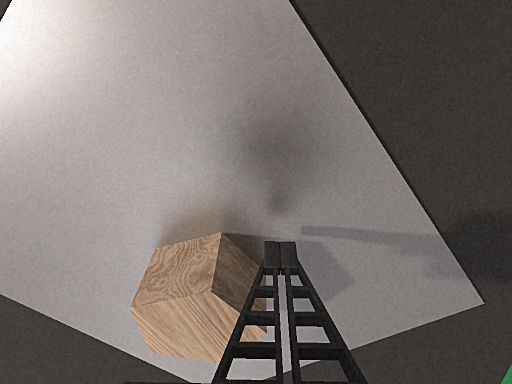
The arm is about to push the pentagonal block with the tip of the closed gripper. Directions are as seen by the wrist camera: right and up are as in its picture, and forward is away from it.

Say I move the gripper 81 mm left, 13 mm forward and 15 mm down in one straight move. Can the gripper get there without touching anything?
No.
